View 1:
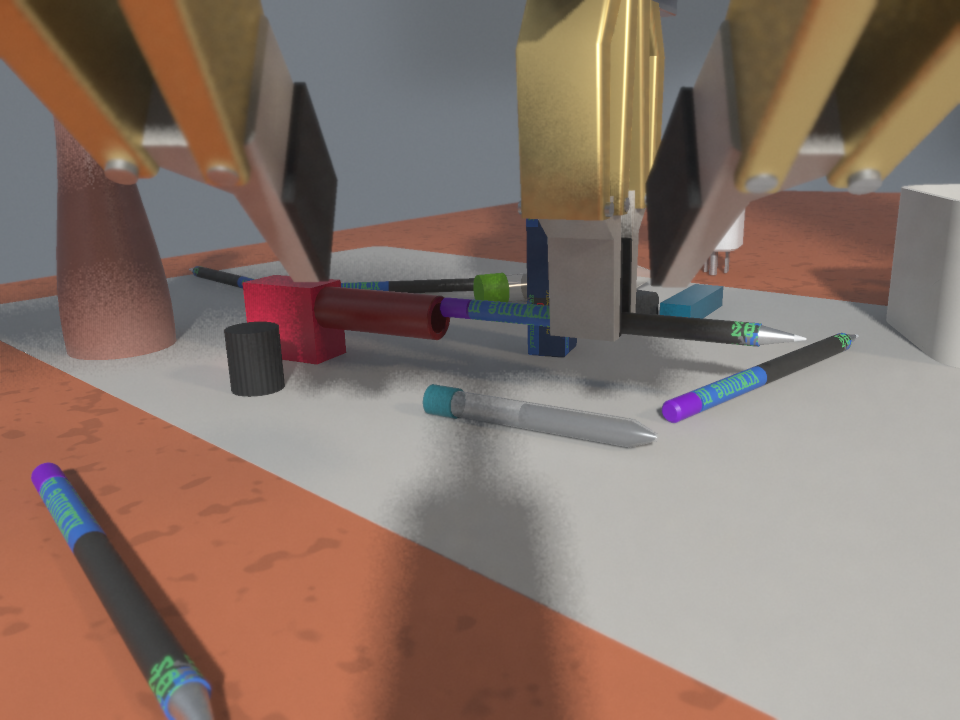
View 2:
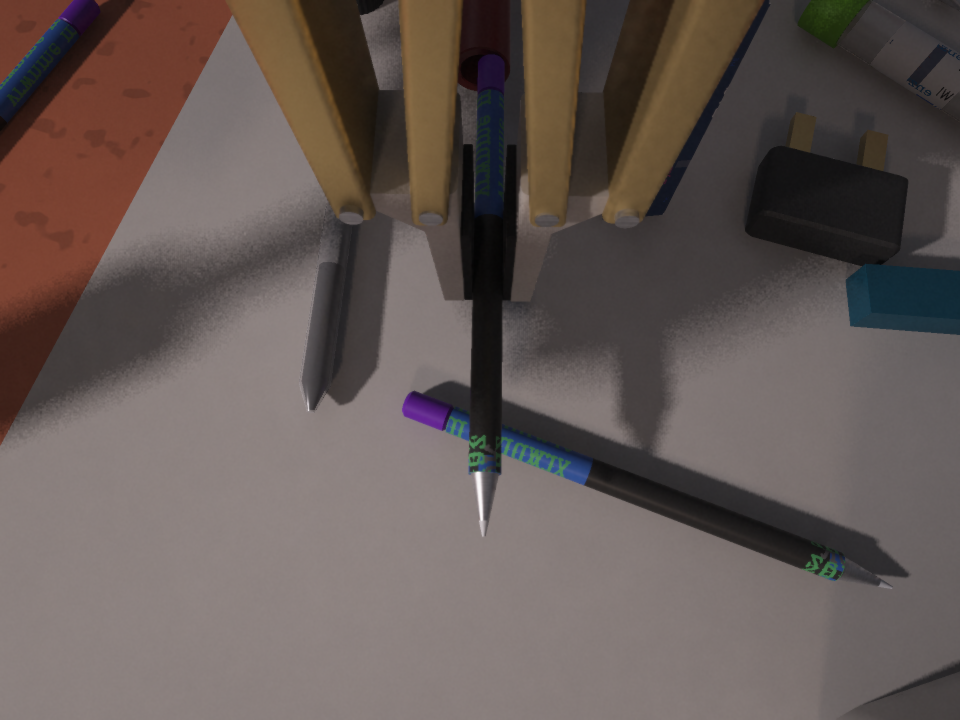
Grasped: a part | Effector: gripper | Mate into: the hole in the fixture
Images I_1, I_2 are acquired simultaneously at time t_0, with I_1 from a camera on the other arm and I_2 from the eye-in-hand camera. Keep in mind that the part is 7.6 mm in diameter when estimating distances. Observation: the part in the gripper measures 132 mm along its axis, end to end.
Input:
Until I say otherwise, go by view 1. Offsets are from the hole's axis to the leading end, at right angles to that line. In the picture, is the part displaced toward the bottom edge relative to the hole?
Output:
No
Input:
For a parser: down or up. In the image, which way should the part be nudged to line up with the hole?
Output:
down
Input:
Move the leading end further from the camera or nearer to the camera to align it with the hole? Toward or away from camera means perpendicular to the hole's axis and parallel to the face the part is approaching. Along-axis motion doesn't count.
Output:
Nearer
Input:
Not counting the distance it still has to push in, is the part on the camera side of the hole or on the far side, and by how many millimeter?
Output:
On the far side, 2.0 mm.
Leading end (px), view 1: (443, 306)
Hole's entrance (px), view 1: (439, 318)
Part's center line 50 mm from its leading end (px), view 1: (562, 317)
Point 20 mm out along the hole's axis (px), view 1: (484, 322)
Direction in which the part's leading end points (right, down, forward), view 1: [-0.88, -0.11, 0.46]
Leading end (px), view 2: (491, 61)
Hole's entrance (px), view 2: (480, 71)
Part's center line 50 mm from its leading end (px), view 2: (488, 213)
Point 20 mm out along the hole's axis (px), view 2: (479, 127)
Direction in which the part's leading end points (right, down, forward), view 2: [0.02, -0.95, 0.31]
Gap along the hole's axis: 0.0001 m
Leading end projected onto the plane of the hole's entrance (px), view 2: (491, 61)
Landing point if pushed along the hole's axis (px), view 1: (443, 306)
